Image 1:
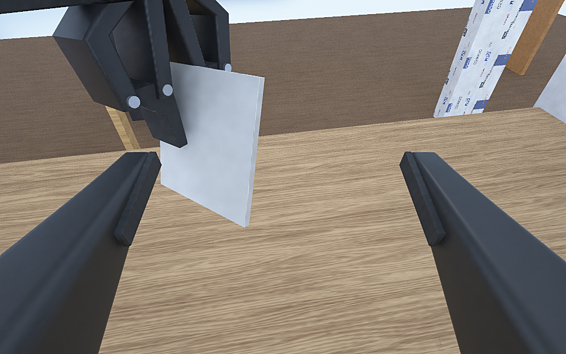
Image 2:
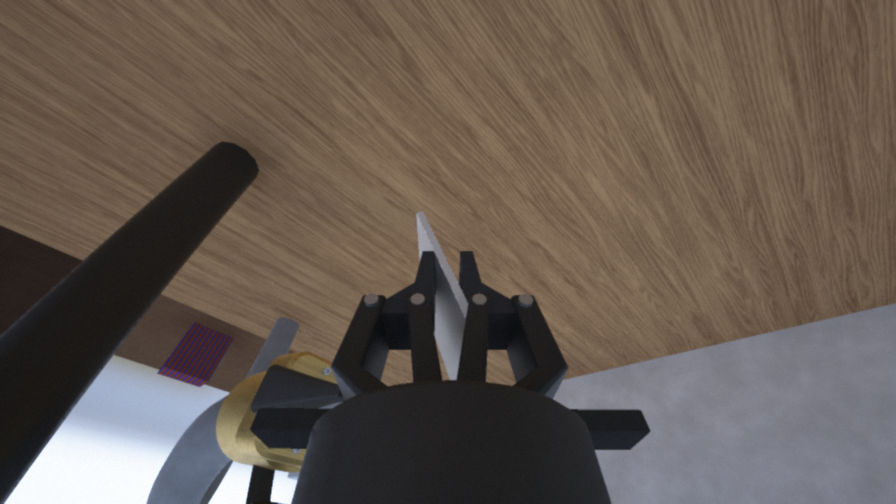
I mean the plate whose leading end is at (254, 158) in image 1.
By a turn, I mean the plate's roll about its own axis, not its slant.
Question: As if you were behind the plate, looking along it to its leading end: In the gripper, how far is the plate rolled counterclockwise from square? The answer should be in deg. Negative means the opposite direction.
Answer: 18
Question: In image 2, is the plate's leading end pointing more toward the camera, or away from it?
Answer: Away
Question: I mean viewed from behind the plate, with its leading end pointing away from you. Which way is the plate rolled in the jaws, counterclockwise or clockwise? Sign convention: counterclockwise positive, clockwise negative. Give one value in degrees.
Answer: 18
